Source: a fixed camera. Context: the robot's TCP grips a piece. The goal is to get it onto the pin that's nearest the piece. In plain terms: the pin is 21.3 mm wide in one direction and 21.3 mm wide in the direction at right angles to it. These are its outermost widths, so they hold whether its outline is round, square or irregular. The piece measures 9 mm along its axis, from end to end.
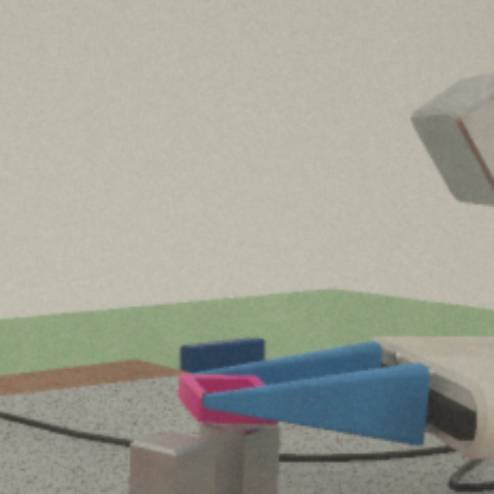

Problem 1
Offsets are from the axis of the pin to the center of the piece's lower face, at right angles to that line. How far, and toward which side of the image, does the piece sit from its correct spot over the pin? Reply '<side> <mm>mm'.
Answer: left 5.0mm
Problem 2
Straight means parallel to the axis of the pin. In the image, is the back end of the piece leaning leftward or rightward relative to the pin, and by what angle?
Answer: Rightward, 6°
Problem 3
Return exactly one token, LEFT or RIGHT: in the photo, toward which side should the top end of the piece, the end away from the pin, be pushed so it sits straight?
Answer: LEFT
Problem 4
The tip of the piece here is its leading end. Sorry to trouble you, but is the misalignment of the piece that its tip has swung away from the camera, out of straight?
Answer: Yes
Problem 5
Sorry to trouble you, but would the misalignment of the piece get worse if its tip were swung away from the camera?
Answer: Yes
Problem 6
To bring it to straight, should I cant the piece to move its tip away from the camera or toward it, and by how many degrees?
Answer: Tip toward the camera, 4°
